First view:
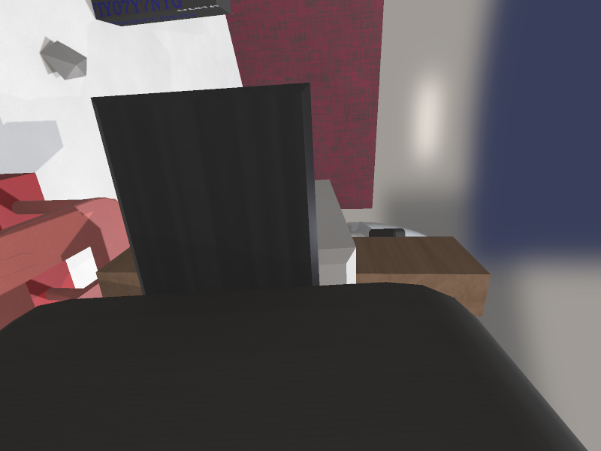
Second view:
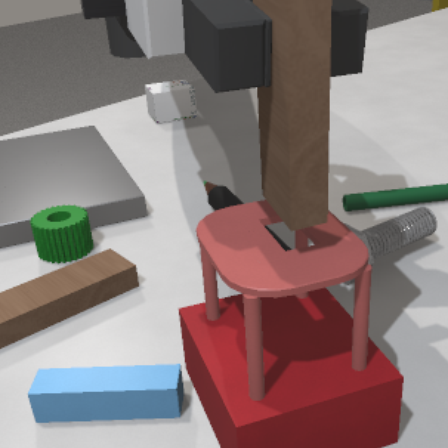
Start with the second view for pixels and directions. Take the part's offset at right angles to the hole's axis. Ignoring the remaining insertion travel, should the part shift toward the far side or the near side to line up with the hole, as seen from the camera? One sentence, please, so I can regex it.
It should shift toward the far side.
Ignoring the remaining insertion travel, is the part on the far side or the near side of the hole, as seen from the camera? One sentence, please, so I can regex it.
It is on the near side.
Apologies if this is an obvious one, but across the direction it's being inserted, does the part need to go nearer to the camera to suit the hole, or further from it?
further
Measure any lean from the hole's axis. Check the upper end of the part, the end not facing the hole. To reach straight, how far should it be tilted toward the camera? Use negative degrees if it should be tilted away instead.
-5°
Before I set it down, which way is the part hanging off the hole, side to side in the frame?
Right
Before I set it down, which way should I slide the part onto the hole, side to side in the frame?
Left
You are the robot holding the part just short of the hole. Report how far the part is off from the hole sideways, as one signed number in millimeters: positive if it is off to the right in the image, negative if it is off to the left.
+1.9 mm
